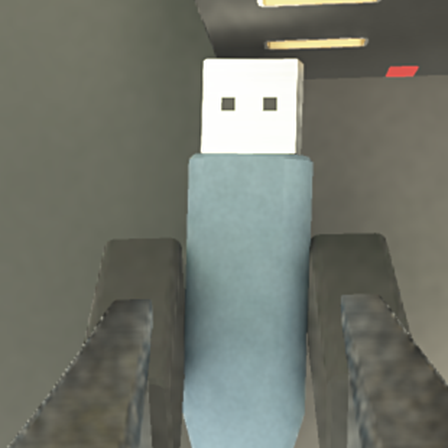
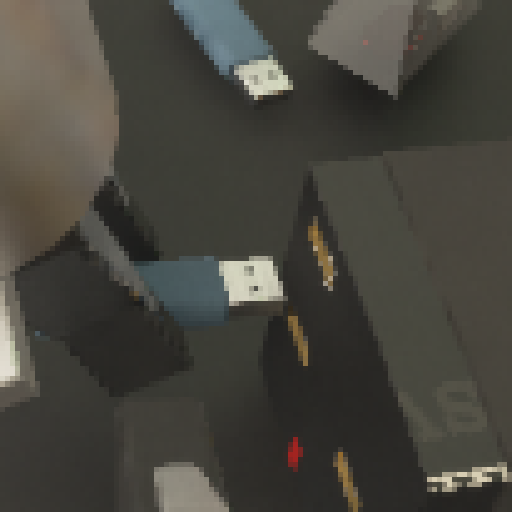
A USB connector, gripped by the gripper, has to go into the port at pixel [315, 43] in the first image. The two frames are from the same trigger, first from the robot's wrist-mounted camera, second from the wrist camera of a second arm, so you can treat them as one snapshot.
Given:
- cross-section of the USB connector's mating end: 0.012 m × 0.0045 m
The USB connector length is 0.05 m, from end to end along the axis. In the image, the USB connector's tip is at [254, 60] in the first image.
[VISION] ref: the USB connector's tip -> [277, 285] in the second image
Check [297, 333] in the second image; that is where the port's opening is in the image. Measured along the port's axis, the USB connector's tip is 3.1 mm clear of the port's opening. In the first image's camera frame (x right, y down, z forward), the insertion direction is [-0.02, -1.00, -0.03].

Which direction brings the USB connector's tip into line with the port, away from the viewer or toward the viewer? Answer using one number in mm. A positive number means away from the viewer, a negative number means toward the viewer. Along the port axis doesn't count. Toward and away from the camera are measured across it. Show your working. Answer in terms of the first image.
The first image: tip at [254, 60], port at [315, 43]
The second image: tip at [277, 285], port at [297, 333]
Let g be the gap along the axis, d the offset away from the first image's camera, and s the offset to the right in the first image
s ≈ -8.0 mm
In the first image it looks 1.8 mm out along the axis: 0.98 g + 0.18 d = 1.8
In the second image it looks -10.3 mm across the axis (down is positive): 0.53 d + 0.85 s = -10.3
Solving: g = 3.0 mm, d = -6.6 mm
So: +6.6
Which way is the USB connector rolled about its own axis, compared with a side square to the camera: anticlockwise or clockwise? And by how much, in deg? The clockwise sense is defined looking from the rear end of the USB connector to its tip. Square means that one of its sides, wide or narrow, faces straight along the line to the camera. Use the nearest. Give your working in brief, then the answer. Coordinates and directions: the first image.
Across its tip, its midline runs from [207, 61] to [301, 60]
Square to the camera, that would run from [206, 59] to [301, 62]
So it's rolled about 12° anticlockwise
So: 12° anticlockwise
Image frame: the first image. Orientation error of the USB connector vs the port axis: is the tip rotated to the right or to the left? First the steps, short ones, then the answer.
Tip at [254, 60]
30 mm back along its center line: [246, 299]
If it were straight, that would be at [259, 299]
The difference has a component of 12.6 px to the left
At about 7.9 px/mm, that's 12.6 / 7.9 = 1.6 mm
Its rear end leans asin(1.6 / 30) = 3° that way, so its tip points to the right
So: Right
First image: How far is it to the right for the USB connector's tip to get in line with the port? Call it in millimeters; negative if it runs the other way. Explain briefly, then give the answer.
Tip at [254, 60], port at [315, 43]
Gap along the axis ≈ 3.1 mm
Pushed straight in, it lands at [253, 36]
Its miss has a component of 62.2 px to the left
Scale that way ≈ 7.81 px/mm
Offset = 62.2 / 7.81 = 8.0 mm
So: +8.0
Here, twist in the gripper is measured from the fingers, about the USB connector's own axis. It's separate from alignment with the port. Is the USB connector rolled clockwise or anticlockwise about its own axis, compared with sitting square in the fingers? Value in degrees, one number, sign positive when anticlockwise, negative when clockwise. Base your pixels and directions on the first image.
+12
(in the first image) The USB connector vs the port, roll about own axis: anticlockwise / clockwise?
Anticlockwise
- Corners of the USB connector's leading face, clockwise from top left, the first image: [203, 58], [298, 57], [304, 63], [212, 64]
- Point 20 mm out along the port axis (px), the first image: [319, 196]
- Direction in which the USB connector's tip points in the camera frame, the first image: [0.03, -1.00, -0.03]
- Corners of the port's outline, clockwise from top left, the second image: [291, 301], [308, 352], [304, 366], [287, 315]
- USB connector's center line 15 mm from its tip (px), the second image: [206, 292]
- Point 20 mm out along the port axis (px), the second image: [204, 347]
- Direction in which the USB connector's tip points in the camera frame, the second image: [0.99, -0.12, 0.05]
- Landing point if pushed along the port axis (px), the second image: [292, 283]
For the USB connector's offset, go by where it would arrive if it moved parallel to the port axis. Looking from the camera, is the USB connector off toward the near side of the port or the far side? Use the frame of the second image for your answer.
Near side
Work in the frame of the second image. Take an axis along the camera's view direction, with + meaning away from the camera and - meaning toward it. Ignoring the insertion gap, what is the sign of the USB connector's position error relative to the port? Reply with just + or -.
-
